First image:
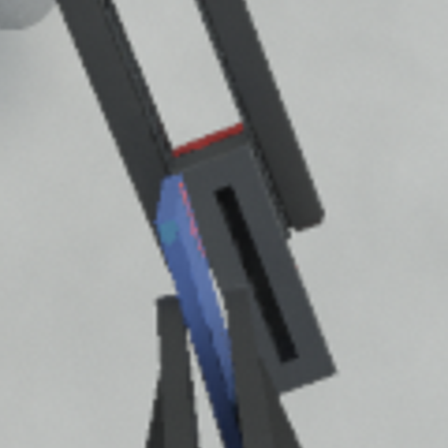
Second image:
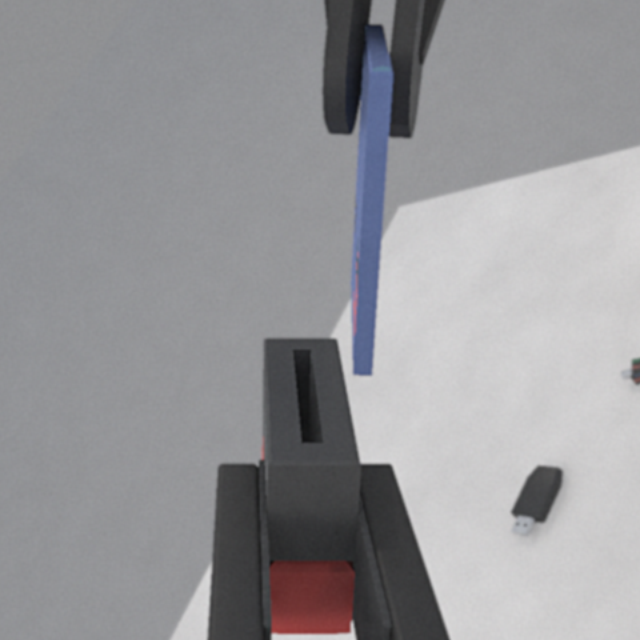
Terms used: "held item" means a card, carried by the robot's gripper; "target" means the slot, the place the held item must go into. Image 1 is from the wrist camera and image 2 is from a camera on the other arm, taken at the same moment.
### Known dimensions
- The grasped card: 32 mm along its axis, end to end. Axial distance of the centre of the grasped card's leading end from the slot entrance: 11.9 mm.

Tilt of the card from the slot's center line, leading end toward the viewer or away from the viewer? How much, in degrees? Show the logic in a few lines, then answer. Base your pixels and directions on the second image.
If it were straight, the card would be seen about 65° from end-on
It's seen about 64° from end-on
Its tail end leans 65 - 64 = 1° toward the viewer, so its leading end points away from the viewer
=> 1 degree away
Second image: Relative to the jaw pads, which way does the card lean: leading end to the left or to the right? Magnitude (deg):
1 degree left
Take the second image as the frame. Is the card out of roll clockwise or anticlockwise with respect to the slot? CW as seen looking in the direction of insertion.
clockwise
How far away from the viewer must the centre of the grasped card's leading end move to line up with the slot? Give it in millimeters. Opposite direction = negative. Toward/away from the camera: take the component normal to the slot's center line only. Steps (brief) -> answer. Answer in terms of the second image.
The second image: leading end at (360, 326), slot at (306, 392)
The first image: leading end at (200, 271), slot at (256, 275)
Let g be the gap along the axis, d the offset away from the second image's camera, and s the offset to the right in the second image
s ≈ 6.2 mm
In the second image it looks 7.9 mm out along the axis: 0.88 g + 0.48 d - 0.01 s = 7.9
In the first image it looks -1.9 mm out along the axis: 0.23 g + 0.97 d + 0.04 s = -1.9
Solving: g = 11.8 mm, d = -5.0 mm
=> 5.0
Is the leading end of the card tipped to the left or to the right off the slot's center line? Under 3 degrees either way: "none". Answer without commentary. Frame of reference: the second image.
none
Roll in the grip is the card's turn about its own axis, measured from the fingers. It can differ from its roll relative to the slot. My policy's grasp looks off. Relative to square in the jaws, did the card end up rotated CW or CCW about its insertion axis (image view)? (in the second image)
CCW
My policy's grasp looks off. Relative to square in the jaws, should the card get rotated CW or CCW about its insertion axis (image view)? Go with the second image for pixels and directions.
CW
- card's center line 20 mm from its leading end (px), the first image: (201, 310)
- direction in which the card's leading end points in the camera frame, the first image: [0.05, -0.11, 0.99]
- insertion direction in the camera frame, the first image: [0.04, -0.13, 0.99]
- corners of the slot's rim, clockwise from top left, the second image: (292, 349), (311, 349), (323, 443), (301, 443)
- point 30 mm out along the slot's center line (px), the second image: (313, 161)
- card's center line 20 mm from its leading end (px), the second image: (370, 159)
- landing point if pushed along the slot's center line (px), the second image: (355, 414)
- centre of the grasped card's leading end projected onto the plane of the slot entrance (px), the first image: (199, 250)
